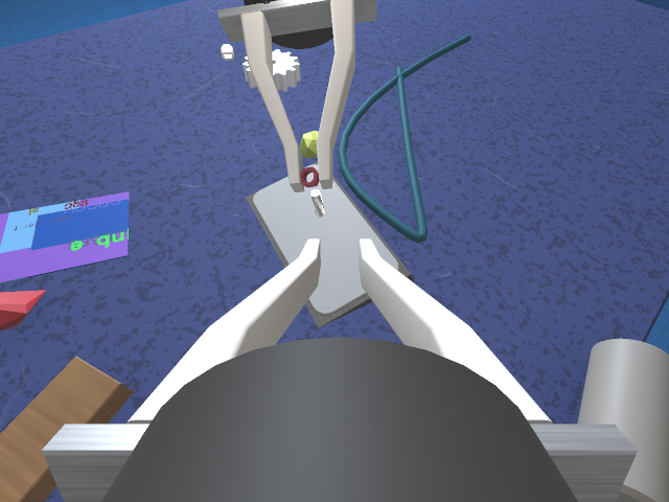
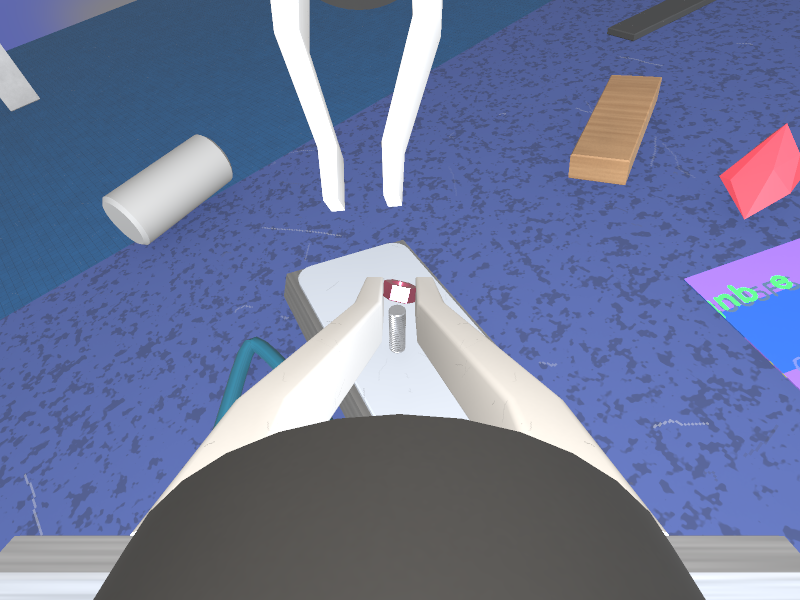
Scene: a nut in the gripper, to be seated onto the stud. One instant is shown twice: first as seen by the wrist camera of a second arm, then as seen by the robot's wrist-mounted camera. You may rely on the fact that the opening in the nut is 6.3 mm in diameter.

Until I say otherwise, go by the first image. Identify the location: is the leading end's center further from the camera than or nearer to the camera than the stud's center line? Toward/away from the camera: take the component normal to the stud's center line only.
Further

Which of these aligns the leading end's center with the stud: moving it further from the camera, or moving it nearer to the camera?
Nearer

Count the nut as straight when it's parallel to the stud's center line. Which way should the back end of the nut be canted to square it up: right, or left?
It should be canted right.

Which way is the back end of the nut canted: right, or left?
It's canted left.

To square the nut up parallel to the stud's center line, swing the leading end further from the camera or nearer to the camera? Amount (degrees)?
26.5° nearer

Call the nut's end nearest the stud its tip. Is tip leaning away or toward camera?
away
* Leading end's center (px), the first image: (311, 178)
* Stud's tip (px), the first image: (314, 193)
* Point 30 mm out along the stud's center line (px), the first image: (303, 152)
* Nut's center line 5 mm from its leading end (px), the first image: (308, 176)
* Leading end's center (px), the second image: (397, 299)
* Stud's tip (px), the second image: (397, 310)
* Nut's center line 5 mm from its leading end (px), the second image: (401, 284)
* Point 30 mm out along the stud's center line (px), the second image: (397, 236)
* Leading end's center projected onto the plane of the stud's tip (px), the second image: (397, 317)
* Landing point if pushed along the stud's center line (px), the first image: (314, 188)
